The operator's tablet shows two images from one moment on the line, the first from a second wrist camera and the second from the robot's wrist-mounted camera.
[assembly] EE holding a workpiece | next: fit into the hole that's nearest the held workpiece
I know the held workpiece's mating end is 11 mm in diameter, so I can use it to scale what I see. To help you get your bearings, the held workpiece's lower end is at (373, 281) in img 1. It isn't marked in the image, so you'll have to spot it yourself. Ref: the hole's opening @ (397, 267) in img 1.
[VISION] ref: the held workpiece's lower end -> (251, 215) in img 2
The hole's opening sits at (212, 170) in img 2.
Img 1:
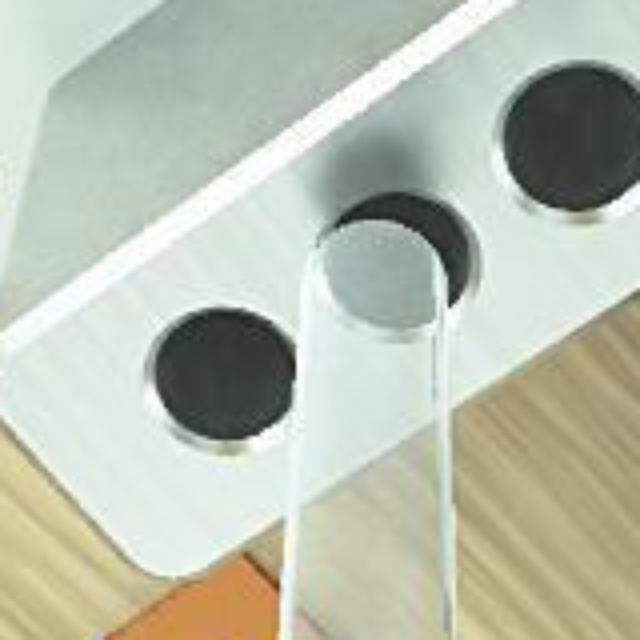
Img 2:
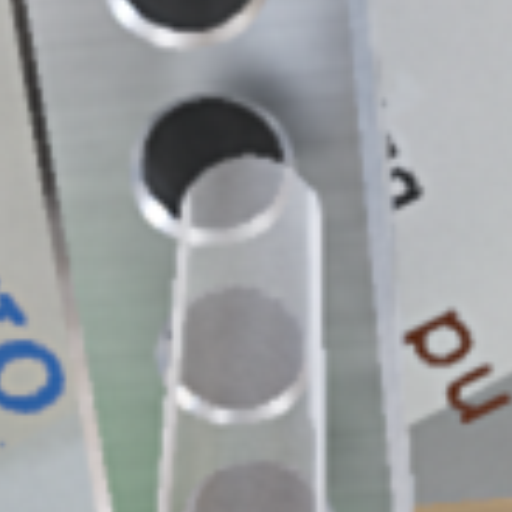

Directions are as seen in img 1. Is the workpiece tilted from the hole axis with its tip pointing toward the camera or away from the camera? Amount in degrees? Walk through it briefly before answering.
Tip at (373, 281)
30 mm back along its center line: (370, 480)
If it were straight, that would be at (370, 480)
The difference has a component of 0.0 px away from the camera
At about 12.95 px/mm, that's 0.0 / 12.95 = 0.0 mm
Its back end leans asin(0.0 / 30) = 0° that way
Final answer: 0°
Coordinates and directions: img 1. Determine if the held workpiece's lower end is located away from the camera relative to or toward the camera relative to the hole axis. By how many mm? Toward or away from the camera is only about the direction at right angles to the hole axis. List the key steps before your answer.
Img 1: tip at (373, 281), hole at (397, 267)
Img 2: tip at (251, 215), hole at (212, 170)
Let g be the gap along the axis, d the offset away from img 1's camera, and s the offset to the right in img 1
s ≈ -1.8 mm
In img 1 it looks 1.1 mm out along the axis: 0.43 g + 0.9 d + 0.01 s = 1.1
In img 2 it looks 3.3 mm out along the axis: 0.44 g - 0.41 d + 0.8 s = 3.3
Solving: g = 8.3 mm, d = -2.7 mm
Final answer: 2.7 mm toward
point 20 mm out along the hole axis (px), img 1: (396, 388)
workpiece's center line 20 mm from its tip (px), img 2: (246, 341)
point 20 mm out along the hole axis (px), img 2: (205, 288)
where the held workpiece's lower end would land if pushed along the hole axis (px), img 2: (252, 168)
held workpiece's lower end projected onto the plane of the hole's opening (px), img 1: (374, 234)
